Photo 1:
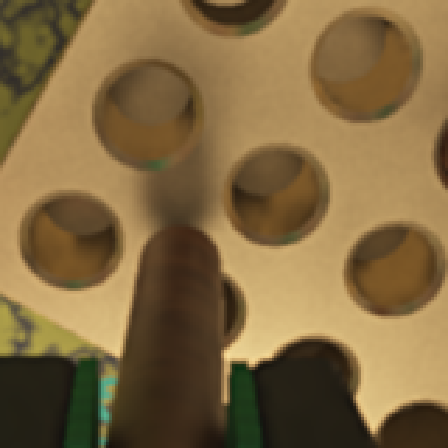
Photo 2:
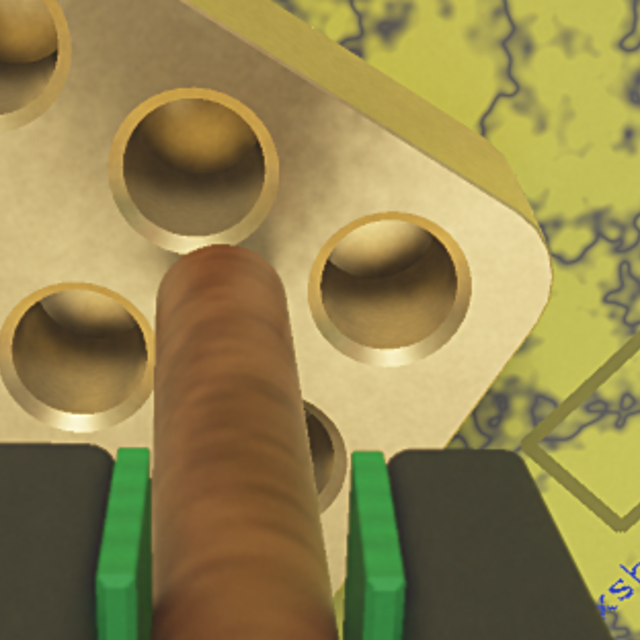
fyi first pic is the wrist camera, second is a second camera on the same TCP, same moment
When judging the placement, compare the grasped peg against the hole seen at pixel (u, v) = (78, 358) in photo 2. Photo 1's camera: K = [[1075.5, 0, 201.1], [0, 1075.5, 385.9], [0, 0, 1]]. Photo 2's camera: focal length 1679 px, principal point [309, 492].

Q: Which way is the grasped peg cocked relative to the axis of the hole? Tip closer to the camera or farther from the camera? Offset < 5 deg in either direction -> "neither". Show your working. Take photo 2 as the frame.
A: If it were straight, the grasped peg would be seen about 21° from end-on
It's seen about 23° from end-on
Its tail end leans 23 - 21 = 2° farther from the camera, so its tip points closer to the camera
Answer: neither
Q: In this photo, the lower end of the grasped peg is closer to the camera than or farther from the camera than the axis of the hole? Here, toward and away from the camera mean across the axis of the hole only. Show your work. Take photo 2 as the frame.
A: Photo 2: tip at [221, 305], hole at [78, 358]
Photo 1: tip at [180, 265], hole at [276, 196]
Let g be the gap along the axis, d the offset away from photo 2's camera, and s the offset to the right in photo 2
s ≈ 12.4 mm
In photo 2 it looks -7.6 mm out along the axis: 0.4 g + 0.91 d - 0.09 s = -7.6
In photo 1 it looks 5.0 mm out along the axis: 0.32 g - 0.84 d - 0.45 s = 5.0
Solving: g = 6.7 mm, d = -10.1 mm
Answer: closer
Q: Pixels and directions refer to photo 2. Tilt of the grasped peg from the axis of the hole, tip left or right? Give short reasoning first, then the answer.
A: Tip at [221, 305]
50 mm back along its center line: [242, 612]
If it were straight, that would be at [209, 592]
The difference has a component of 35.7 px right
At about 15.63 px/mm, that's 35.7 / 15.63 = 2.3 mm
Its tail end leans asin(2.3 / 50) = 3° that way, so its tip points left
Answer: left
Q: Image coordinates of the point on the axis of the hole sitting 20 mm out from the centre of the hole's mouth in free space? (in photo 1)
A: [291, 244]
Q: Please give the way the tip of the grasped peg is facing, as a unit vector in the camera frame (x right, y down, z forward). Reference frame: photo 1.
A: [0.01, -0.44, 0.90]
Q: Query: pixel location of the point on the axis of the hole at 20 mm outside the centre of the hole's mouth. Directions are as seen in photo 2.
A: [57, 450]
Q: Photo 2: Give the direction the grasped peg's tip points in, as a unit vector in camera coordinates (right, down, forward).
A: [-0.07, -0.49, 0.87]
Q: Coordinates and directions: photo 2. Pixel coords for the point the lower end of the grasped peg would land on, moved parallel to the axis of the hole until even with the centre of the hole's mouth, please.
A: [222, 279]
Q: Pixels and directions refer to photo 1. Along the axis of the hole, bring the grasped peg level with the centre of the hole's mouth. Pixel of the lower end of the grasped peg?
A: [179, 248]
